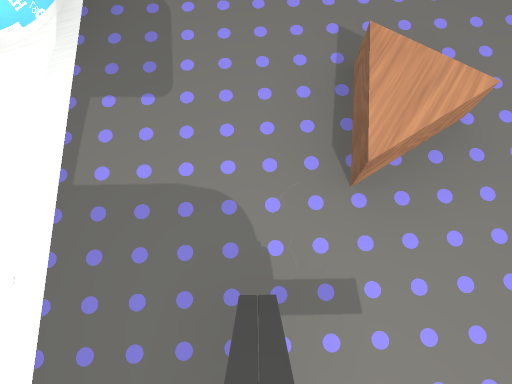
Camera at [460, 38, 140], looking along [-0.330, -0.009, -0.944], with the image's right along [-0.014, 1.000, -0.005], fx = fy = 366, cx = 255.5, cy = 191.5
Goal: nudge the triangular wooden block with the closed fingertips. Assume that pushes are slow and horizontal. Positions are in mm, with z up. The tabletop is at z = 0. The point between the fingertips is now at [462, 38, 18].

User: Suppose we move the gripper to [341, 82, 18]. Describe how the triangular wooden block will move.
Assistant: It slides, and turns clockwise by about 10° (seen from above).

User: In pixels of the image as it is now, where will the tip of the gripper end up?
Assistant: [367, 21]

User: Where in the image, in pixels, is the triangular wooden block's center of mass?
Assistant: [400, 103]
